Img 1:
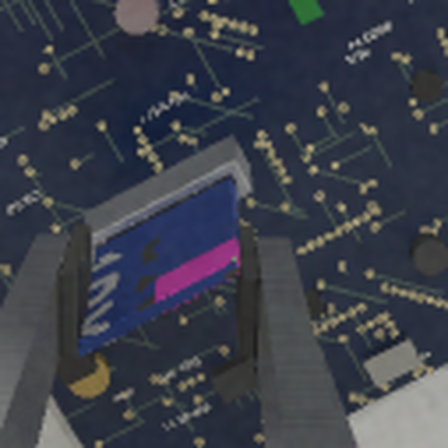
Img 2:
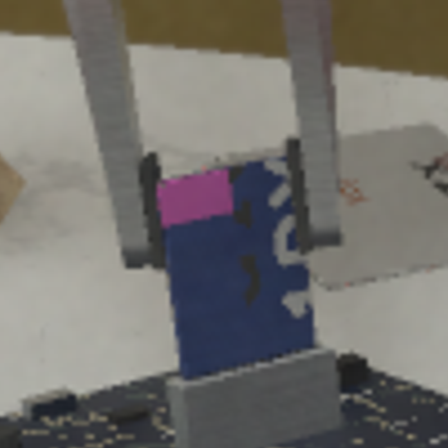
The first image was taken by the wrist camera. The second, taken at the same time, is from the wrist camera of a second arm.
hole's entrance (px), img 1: (165, 217)
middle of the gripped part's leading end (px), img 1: (166, 217)
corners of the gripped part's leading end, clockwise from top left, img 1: (96, 247), (230, 176), (236, 188), (102, 258)
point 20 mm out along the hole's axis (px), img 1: (160, 269)
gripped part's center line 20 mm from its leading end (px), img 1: (161, 270)
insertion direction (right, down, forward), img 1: [-0.06, -0.16, 0.98]
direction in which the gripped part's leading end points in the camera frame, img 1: [-0.06, -0.16, 0.98]
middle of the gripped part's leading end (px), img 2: (250, 361)
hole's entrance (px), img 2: (251, 362)
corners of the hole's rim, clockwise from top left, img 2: (179, 378), (312, 344), (320, 347), (187, 381)
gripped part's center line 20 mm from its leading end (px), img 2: (234, 241)
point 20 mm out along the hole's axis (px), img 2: (235, 242)
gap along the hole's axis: 0 mm
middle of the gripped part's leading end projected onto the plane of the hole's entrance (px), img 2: (250, 362)
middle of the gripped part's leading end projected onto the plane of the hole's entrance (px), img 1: (166, 217)

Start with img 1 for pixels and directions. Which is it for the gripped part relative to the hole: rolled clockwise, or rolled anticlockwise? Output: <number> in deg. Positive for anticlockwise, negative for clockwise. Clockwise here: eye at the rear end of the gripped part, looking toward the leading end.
0.0

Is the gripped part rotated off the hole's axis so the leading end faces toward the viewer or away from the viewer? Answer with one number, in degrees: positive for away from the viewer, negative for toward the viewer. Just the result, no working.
0.0

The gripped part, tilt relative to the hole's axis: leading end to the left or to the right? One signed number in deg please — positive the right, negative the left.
0.0

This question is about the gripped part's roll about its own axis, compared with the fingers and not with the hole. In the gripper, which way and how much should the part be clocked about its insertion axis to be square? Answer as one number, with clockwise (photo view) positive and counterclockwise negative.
29.9°
